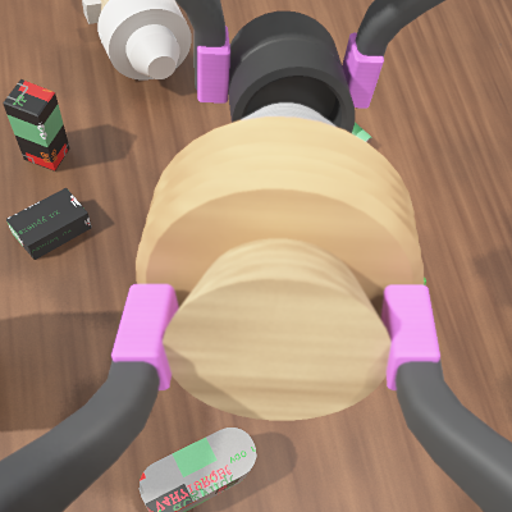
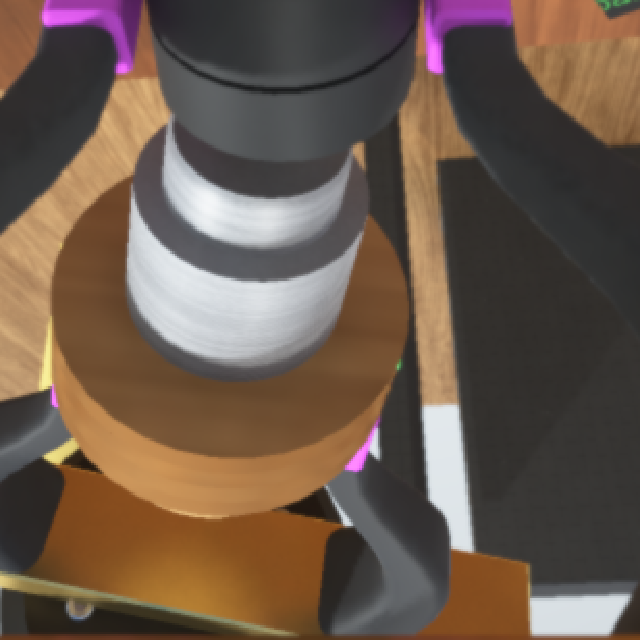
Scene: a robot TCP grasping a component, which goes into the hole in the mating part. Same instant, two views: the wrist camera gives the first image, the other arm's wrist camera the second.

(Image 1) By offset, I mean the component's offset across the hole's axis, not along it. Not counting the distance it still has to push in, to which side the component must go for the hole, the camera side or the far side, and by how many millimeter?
To the far side, 2.3 mm.

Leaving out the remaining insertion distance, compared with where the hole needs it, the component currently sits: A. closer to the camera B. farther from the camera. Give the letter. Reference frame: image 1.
A

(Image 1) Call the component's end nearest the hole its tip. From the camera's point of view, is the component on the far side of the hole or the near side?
The near side

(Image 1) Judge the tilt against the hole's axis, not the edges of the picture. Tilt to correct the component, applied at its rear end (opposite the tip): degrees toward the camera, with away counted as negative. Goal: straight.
-8°

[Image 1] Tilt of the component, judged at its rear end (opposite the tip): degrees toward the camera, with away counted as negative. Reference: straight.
8°

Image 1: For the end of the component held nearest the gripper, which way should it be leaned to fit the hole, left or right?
right

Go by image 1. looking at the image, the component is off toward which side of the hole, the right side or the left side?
the left side
